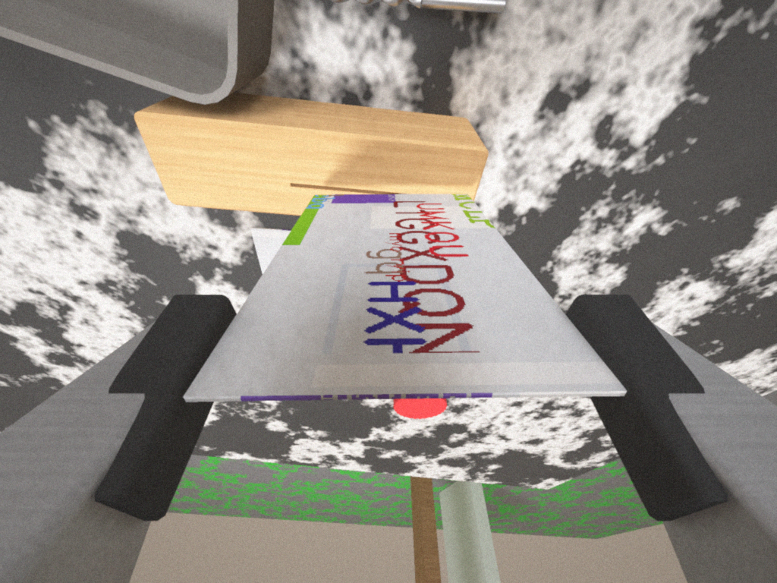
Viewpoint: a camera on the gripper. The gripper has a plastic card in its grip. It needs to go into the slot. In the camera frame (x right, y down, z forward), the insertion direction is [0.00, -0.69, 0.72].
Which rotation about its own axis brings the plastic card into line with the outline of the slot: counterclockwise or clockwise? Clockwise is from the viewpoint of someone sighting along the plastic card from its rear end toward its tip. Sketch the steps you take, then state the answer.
Across its tip, its midline runs from [318, 195] to [463, 194]
Matched to the slot, that would run from [318, 188] to [462, 201]
So it's rolled about 6° counterclockwise
Final answer: clockwise
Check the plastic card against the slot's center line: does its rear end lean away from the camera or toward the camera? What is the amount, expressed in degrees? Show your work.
Tip at [391, 195]
50 mm back along its center line: [396, 260]
If it were straight, that would be at [392, 293]
The difference has a component of 30.4 px toward the camera
At about 3.32 px/mm, that's 30.4 / 3.32 = 9.2 mm
Its rear end leans asin(9.2 / 50) = 11° that way, so its tip points away from the camera
Final answer: toward, 11°
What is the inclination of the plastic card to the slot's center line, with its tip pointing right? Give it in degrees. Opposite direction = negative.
0
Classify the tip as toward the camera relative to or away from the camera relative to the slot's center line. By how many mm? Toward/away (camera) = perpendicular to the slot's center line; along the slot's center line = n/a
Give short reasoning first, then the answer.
Tip at [391, 195], slot at [365, 191]
Gap along the axis ≈ 5.5 mm
Pushed straight in, it lands at [391, 188]
Its miss has a component of 5.3 px toward the camera
Scale that way ≈ 2.58 px/mm
Offset = 5.3 / 2.58 = 2.1 mm
Final answer: toward, 2.1 mm
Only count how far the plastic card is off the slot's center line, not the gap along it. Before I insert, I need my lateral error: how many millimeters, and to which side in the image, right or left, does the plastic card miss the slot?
9.4 mm, right
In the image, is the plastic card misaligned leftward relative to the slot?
No
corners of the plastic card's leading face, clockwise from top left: [318, 194], [463, 193], [463, 196], [318, 197]
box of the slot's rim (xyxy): [293, 183, 435, 199]
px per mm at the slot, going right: 2.7
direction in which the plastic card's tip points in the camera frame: [-0.02, -0.55, 0.84]
